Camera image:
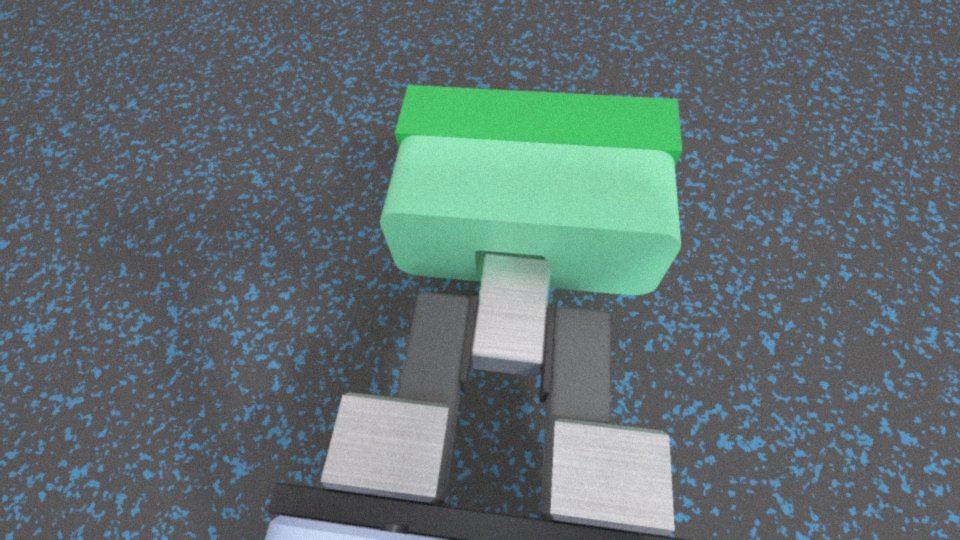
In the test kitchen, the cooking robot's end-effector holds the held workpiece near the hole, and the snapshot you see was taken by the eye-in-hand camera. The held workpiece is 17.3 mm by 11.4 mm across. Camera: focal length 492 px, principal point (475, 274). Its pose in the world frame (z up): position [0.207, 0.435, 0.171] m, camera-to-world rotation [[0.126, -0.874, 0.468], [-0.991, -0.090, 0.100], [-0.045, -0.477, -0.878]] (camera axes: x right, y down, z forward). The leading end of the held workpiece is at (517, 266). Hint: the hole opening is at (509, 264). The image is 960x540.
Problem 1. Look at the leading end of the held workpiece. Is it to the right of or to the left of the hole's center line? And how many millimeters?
Right, 2.1 mm

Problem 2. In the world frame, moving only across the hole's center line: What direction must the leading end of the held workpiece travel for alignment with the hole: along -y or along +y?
+y

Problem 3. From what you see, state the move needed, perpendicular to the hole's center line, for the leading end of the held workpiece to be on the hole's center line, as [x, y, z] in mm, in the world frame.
[0.0, 2.1, 0.1]

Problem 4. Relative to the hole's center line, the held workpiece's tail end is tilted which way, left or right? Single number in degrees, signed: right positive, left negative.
-1

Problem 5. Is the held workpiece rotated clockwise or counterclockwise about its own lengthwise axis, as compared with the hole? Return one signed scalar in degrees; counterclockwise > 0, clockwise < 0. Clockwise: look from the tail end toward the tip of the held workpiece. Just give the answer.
-1

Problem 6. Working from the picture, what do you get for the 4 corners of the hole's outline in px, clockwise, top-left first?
(474, 249), (545, 255), (541, 278), (476, 272)

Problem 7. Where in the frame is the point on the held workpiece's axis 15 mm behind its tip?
(511, 317)

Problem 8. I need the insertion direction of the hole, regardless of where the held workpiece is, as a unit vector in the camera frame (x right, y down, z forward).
[0.13, -0.87, 0.47]

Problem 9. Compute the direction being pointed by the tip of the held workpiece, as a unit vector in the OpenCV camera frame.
[0.14, -0.87, 0.47]

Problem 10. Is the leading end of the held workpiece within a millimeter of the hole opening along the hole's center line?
Yes

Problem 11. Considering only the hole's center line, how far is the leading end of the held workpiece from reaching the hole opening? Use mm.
0.2 mm

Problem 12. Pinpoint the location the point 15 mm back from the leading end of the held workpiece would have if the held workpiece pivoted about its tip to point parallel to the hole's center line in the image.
(512, 317)

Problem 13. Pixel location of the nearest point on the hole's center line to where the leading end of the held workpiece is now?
(509, 265)
